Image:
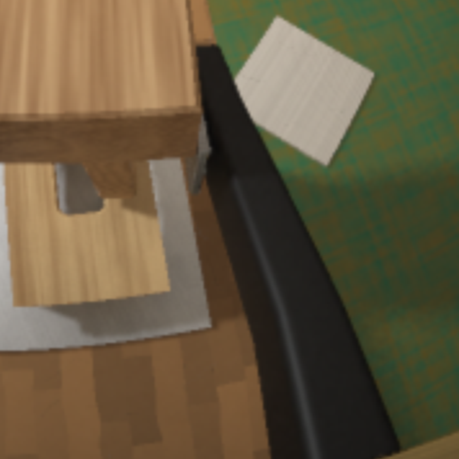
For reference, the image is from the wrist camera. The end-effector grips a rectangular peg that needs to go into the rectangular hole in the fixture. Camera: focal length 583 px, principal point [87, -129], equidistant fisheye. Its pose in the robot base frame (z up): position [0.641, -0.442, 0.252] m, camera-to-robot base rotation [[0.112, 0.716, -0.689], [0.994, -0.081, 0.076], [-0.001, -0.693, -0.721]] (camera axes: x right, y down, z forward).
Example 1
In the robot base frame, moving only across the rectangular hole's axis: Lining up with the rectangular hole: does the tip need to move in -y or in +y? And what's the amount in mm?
-y, 13.6 mm
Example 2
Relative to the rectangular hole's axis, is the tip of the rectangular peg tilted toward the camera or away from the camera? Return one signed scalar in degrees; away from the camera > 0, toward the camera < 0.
+1
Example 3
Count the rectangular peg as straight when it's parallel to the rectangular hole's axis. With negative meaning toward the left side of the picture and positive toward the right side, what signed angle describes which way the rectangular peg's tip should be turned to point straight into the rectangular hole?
-7°
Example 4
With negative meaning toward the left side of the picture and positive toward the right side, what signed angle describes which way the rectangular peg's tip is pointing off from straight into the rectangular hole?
+7°
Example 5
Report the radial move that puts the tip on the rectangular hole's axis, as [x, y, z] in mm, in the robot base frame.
[0.4, -13.6, 0.0]
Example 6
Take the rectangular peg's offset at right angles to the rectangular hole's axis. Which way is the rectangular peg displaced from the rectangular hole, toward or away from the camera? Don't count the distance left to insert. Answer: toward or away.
away
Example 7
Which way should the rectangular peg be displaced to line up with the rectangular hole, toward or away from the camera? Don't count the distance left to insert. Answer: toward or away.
toward
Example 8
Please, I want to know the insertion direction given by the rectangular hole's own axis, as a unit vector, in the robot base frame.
[0.00, 0.00, -1.00]
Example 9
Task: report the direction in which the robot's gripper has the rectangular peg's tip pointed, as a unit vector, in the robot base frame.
[0.01, 0.12, -0.99]
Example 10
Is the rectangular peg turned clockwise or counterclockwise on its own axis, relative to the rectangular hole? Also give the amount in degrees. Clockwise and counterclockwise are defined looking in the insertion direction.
Clockwise, 6°
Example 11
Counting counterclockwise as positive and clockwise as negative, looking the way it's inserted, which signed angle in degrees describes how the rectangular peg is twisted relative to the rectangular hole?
-6°
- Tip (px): [117, 155]
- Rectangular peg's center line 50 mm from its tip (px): [102, 106]
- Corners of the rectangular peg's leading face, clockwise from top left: [98, 114], [134, 112], [137, 197], [98, 199]
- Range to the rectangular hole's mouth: 21.5 cm
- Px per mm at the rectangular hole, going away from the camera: 2.6
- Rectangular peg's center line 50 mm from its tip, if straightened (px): [125, 105]
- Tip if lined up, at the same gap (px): [77, 161]
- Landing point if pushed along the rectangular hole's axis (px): [116, 161]
